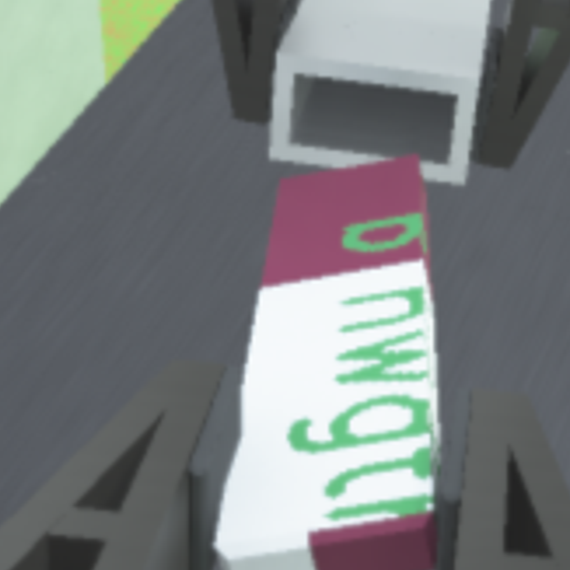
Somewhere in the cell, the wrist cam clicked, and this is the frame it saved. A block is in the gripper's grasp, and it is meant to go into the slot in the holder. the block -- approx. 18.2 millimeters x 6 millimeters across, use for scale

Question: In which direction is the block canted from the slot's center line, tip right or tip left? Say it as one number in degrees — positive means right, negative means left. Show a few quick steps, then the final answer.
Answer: Tip at (353, 185)
50 mm back along its center line: (342, 367)
If it were straight, that would be at (295, 385)
The difference has a component of 39.7 px right
At about 9.76 px/mm, that's 39.7 / 9.76 = 4.1 mm
Its back end leans asin(4.1 / 50) = 5° that way, so its tip points left
Final answer: -5

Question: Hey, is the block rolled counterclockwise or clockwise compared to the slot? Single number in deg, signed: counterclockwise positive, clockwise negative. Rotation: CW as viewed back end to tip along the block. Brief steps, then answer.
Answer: Across its tip, its midline runs from (292, 196) to (415, 173)
Matched to the slot, that would run from (291, 178) to (416, 191)
So it's rolled about 17° counterclockwise
Final answer: +17

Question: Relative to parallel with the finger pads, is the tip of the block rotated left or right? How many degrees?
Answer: 5° left

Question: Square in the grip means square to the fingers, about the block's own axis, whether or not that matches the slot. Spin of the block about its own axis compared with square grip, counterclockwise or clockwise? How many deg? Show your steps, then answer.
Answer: Across its tip, its midline runs from (292, 196) to (415, 173)
Square in the fingers, that would run from (291, 181) to (416, 188)
So it's rolled about 14° counterclockwise
Final answer: 14° counterclockwise

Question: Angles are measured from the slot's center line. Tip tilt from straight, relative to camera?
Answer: 4° away from the camera.

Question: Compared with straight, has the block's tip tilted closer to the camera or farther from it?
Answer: Farther from the camera.

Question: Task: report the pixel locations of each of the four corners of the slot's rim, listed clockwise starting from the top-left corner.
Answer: (293, 72), (458, 94), (448, 165), (288, 144)

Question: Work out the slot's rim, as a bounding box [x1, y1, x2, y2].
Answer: [288, 72, 458, 165]

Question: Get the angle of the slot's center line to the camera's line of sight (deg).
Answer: 23

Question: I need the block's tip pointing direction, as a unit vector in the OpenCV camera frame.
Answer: [0.01, -0.43, 0.90]

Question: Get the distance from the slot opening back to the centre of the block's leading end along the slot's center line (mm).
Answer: 19.2

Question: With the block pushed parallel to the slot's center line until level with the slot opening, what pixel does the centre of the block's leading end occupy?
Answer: (370, 129)

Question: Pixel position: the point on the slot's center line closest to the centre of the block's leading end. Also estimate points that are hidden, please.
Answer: (356, 174)
